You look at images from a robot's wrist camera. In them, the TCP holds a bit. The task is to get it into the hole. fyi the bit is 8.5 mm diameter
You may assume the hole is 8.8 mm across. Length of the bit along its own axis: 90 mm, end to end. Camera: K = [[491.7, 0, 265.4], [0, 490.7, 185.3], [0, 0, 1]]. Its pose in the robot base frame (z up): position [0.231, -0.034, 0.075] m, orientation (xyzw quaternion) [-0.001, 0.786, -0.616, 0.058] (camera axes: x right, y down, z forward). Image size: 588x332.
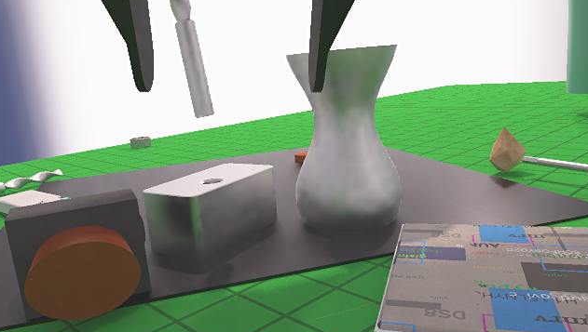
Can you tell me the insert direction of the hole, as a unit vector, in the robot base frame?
[0.00, 0.00, -1.00]
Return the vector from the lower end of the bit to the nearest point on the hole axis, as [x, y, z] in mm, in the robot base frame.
[1.3, -3.4, 0.0]
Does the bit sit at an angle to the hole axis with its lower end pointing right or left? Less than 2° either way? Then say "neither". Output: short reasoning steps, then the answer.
Lower end at (205, 116)
30 mm back along its center line: (189, 46)
If it were straight, that would be at (196, 44)
The difference has a component of 7.1 px left
At about 2.41 px/mm, that's 7.1 / 2.41 = 2.9 mm
Its back end leans asin(2.9 / 30) = 6° that way, so its lower end points right
Answer: Right
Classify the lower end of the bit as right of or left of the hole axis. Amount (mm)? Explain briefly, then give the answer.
Lower end at (205, 116), hole at (211, 181)
Gap along the axis ≈ 29.3 mm
Pushed straight in, it lands at (213, 182)
Its miss has a component of 1.2 px right
Scale that way ≈ 2.25 px/mm
Offset = 1.2 / 2.25 = 0.5 mm
Answer: 0.5 mm right
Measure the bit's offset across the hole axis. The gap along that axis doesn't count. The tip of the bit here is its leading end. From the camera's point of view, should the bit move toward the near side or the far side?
Toward the far side.
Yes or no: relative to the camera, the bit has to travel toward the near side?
No
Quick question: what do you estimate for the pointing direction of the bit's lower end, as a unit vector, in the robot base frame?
[-0.12, 0.08, -0.99]
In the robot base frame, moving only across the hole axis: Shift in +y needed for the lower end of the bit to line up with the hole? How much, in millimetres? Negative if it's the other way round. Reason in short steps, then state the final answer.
Move right ≈ -0.5 mm, along [-0.98, -0.20, 0.00]
Move away from the camera ≈ 3.6 mm, along [0.20, -0.98, 0.00]
y: -0.5 × -0.2 + 3.6 × -0.98 = -3.4 mm
Answer: -3.4
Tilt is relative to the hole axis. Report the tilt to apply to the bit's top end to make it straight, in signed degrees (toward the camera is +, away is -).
+6°
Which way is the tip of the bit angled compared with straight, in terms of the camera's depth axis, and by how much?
Toward the camera, 6°
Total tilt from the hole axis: 8°
